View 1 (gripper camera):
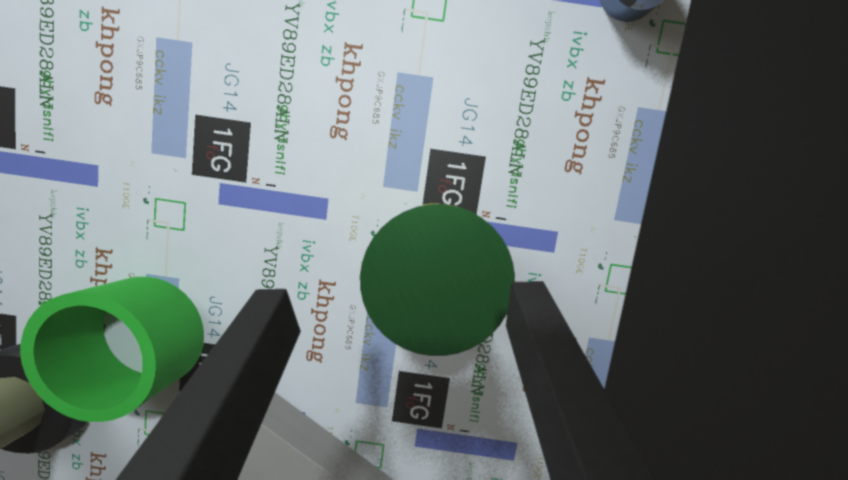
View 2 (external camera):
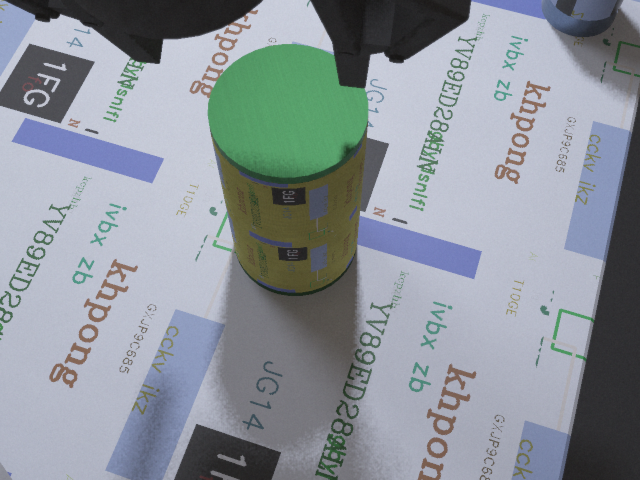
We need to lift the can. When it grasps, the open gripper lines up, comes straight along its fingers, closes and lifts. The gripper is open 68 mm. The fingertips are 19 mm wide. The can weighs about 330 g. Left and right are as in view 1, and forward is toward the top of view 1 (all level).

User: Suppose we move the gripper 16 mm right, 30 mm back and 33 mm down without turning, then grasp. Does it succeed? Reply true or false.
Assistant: false

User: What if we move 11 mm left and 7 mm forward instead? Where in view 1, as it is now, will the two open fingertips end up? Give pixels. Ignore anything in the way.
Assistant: (258, 291) and (473, 285)

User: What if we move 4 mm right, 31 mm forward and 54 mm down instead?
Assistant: (347, 210) and (491, 205)
